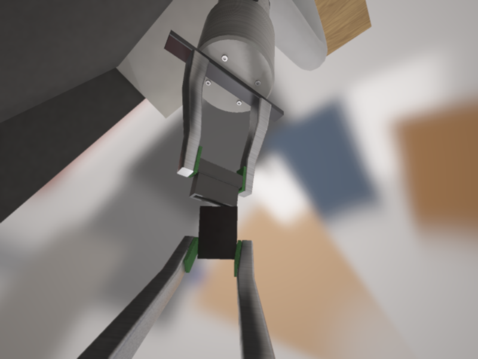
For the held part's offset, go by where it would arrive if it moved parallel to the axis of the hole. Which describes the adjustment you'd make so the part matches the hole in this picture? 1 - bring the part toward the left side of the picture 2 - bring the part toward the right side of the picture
1
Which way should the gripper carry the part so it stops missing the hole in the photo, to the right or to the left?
It should carry it to the left.
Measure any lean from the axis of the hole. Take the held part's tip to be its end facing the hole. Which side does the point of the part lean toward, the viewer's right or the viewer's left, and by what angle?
The viewer's left, 6°
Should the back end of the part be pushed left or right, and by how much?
Left, 6°
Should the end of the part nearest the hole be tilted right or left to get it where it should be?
right
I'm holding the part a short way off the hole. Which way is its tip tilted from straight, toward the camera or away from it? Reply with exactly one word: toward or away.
toward
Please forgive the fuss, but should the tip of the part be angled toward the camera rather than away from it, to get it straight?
No
